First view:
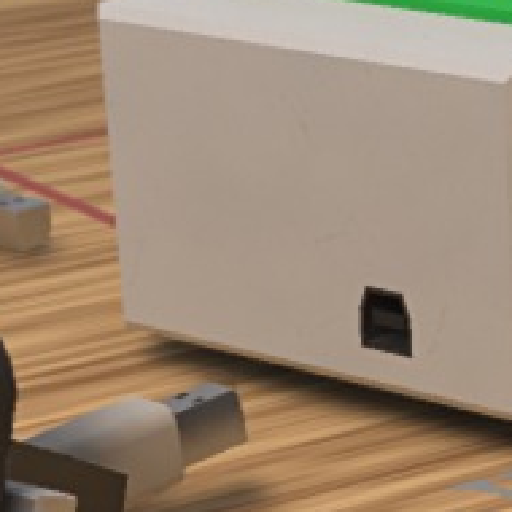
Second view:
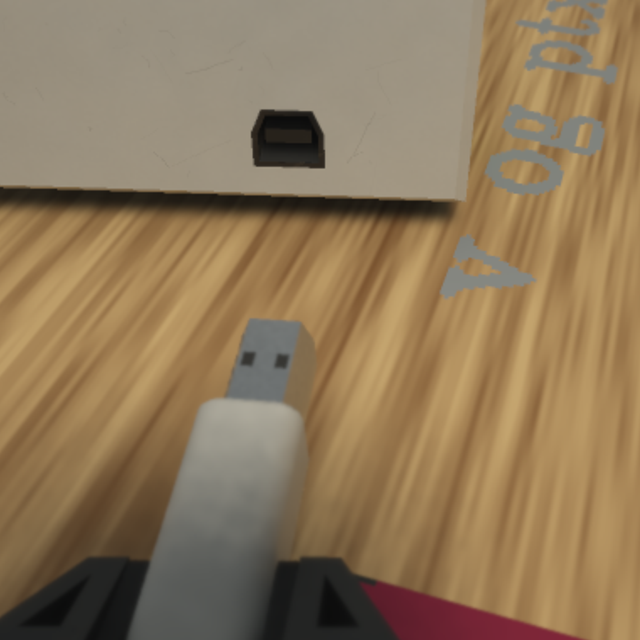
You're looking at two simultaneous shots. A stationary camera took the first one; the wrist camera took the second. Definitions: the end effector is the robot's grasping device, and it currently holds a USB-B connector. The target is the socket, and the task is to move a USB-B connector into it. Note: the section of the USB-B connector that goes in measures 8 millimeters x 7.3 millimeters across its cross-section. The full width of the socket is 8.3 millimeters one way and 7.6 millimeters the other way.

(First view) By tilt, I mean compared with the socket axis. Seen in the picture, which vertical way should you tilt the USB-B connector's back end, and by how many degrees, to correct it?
Up, 2.0°

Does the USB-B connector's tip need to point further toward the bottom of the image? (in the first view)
Yes

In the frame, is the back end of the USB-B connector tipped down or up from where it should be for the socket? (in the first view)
down

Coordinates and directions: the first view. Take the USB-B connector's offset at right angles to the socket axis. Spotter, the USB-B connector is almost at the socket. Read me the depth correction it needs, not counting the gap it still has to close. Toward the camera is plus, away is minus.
-1 mm

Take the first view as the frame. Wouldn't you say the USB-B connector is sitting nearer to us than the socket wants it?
Yes

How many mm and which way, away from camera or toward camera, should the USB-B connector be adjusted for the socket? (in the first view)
1 mm away from the camera.

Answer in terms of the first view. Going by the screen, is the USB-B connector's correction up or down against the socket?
The correction is up on the screen.

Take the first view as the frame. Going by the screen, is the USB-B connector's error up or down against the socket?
The error is down on the screen.

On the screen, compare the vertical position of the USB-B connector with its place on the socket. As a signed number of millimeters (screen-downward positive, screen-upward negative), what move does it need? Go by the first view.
-4 mm

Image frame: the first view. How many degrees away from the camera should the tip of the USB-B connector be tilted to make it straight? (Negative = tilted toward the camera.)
6.4°

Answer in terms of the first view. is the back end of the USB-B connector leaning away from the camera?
yes

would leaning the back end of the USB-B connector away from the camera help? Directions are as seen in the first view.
no
